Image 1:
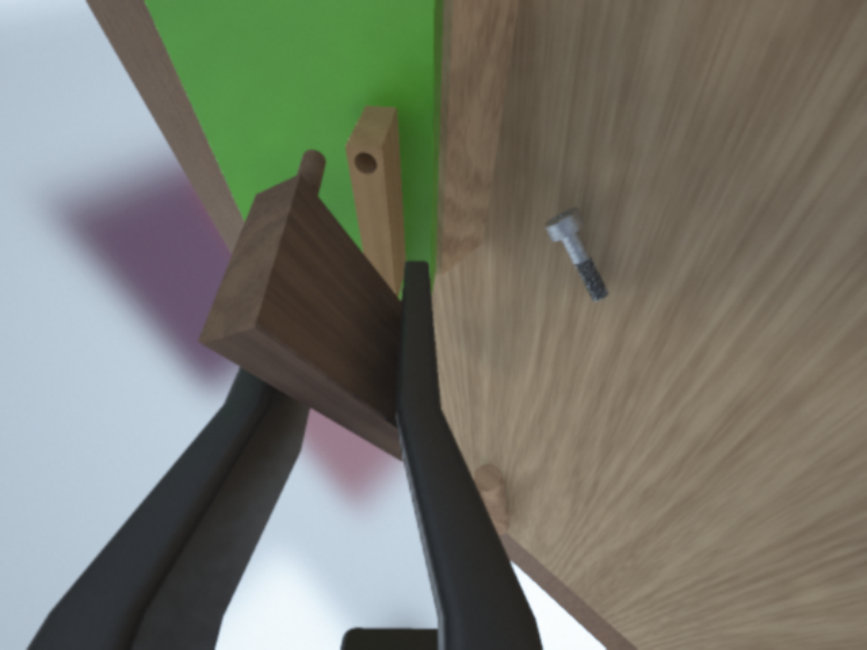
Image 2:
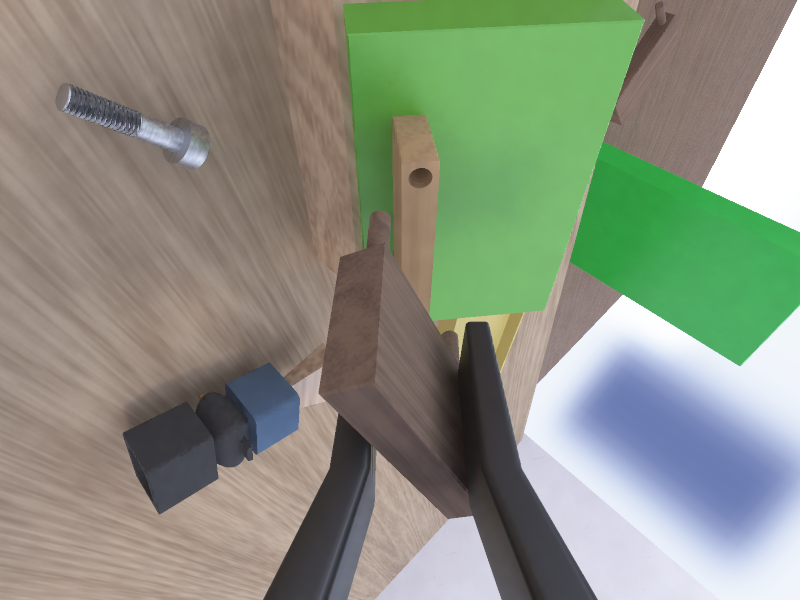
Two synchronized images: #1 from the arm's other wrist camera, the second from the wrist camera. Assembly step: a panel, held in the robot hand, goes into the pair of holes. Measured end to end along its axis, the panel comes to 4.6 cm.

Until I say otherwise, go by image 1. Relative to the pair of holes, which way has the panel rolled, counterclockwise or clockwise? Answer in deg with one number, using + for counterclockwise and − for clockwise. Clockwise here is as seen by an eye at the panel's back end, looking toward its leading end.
24

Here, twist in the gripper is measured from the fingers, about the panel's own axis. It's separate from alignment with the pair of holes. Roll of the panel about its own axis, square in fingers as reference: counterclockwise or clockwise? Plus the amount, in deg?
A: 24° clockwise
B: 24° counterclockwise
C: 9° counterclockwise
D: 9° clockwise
B

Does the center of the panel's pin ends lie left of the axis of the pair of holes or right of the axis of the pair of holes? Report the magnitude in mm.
1.8 mm left

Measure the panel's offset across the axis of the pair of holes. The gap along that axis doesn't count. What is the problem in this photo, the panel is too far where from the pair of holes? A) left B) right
A

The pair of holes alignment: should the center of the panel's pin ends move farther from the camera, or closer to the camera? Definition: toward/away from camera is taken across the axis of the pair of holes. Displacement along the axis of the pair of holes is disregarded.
Farther
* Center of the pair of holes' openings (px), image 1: [376, 241]
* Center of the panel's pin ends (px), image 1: [370, 234]
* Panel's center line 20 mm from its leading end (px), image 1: [363, 299]
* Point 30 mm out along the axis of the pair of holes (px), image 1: [346, 336]
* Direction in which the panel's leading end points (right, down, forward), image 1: [-0.02, -0.81, 0.58]
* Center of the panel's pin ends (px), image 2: [419, 283]
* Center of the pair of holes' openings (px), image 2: [417, 253]
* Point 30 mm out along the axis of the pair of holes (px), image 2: [438, 359]
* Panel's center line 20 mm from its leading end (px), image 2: [418, 350]
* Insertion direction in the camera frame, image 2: [-0.12, -0.75, 0.65]
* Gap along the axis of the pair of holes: 4.1 mm
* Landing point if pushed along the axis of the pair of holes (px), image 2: [416, 270]
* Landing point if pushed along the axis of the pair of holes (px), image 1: [374, 223]
